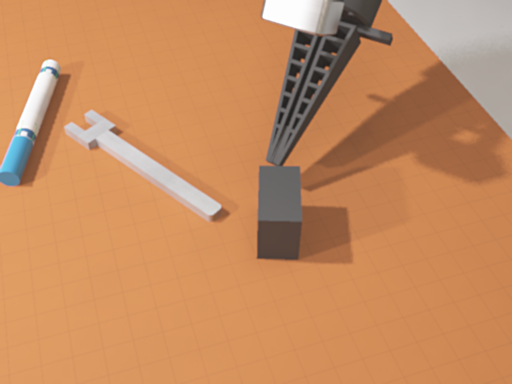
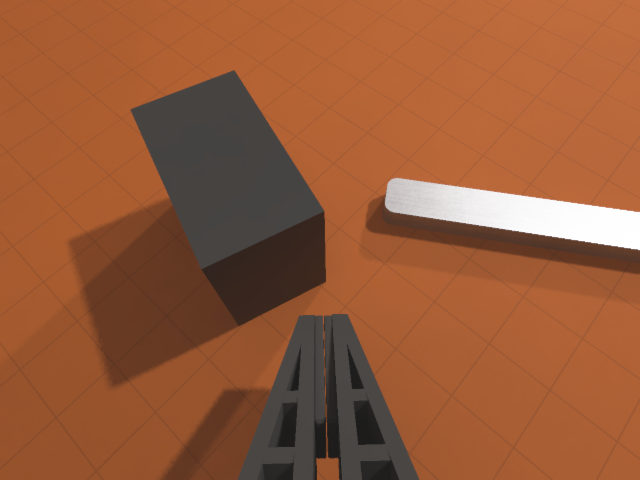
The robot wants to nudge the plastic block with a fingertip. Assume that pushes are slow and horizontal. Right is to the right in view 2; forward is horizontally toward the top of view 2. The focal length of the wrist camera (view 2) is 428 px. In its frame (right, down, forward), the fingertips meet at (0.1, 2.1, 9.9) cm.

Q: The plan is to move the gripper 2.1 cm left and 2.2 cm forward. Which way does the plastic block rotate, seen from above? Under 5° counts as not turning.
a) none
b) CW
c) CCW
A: b

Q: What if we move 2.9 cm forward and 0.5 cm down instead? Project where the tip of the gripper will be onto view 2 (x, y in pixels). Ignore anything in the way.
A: (323, 230)
